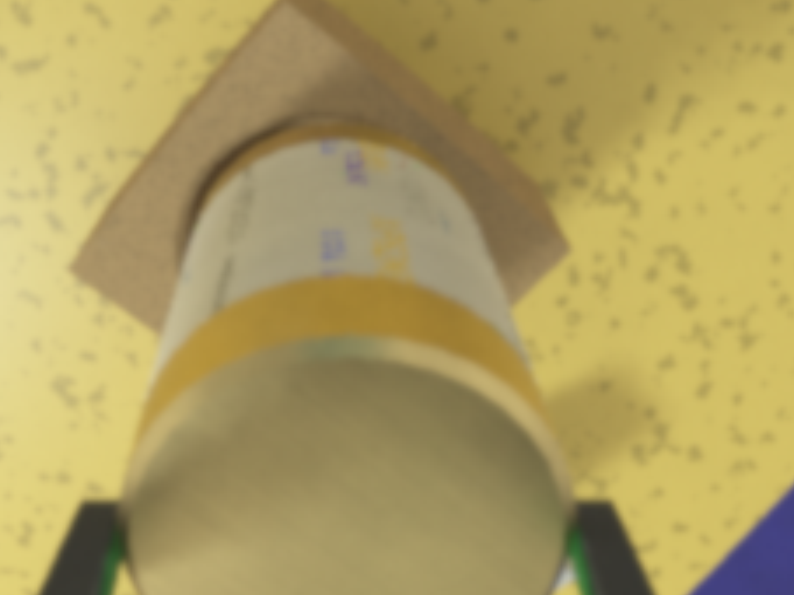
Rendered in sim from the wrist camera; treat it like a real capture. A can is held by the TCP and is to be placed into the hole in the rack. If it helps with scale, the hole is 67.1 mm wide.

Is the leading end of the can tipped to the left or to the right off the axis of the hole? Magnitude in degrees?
1 degree left

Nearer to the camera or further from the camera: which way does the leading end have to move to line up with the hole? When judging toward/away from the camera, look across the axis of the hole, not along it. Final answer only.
Further

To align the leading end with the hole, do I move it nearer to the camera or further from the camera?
Further
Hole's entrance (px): (321, 254)
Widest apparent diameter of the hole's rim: 276 px
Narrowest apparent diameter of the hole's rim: 253 px
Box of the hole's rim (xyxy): [183, 120, 459, 375]
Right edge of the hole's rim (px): (459, 260)
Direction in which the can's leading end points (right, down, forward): [-0.03, -0.57, 0.82]
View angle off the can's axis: 22 degrees
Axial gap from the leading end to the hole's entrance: 15.7 mm
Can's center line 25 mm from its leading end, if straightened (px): (335, 305)
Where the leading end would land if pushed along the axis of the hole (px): (336, 233)
